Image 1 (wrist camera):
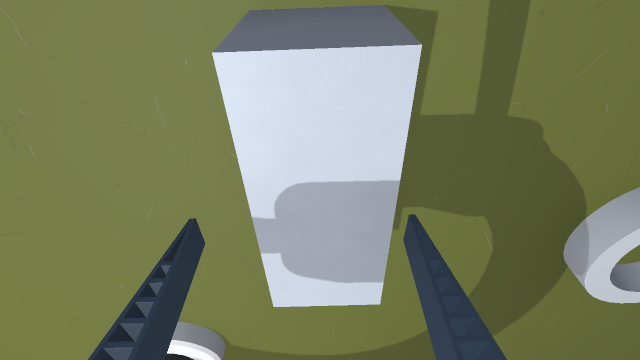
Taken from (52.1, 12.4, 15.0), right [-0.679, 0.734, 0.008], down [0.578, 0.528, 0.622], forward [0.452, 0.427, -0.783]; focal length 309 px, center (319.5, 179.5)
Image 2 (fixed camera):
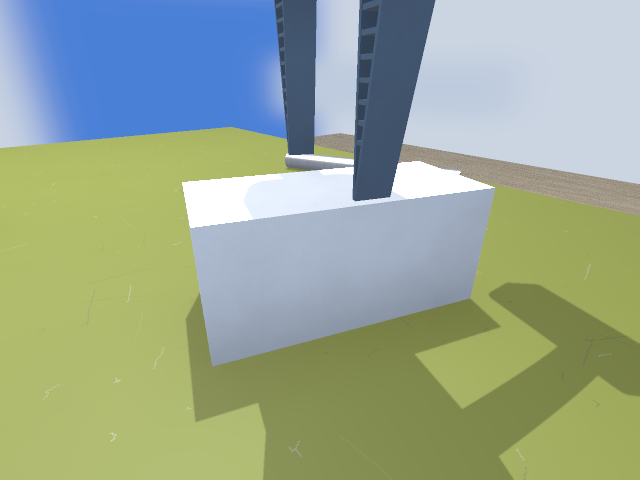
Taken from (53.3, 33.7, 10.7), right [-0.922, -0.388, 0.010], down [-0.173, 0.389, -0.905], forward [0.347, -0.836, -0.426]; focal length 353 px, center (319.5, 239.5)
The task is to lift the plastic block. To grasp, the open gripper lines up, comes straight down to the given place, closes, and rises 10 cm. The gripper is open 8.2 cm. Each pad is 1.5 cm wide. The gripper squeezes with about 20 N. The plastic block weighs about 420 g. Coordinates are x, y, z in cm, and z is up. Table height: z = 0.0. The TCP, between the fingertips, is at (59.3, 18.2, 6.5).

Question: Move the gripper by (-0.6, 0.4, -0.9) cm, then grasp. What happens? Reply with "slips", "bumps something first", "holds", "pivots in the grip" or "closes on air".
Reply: holds

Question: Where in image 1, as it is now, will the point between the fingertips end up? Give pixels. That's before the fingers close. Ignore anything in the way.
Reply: (320, 211)

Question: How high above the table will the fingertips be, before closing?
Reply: 5.7 cm
